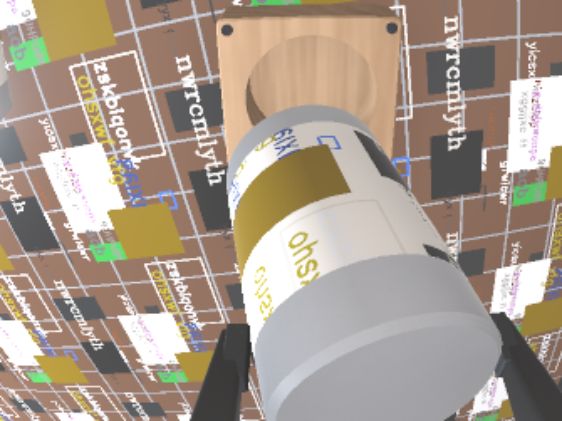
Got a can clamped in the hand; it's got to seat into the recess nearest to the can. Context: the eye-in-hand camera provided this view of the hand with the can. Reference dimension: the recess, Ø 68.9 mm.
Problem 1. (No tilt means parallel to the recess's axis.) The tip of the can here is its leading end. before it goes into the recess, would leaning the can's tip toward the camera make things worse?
yes
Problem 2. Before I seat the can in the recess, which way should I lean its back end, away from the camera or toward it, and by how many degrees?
Toward the camera, by 4.2 degrees.
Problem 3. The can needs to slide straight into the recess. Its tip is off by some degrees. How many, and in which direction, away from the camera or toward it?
4.2 degrees, toward the camera.
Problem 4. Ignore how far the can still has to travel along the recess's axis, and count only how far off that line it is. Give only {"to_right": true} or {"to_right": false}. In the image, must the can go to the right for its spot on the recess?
{"to_right": true}
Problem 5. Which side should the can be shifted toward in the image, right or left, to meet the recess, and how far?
Right, 6.0 mm
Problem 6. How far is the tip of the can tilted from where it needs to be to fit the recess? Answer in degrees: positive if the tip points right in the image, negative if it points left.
-10.4°
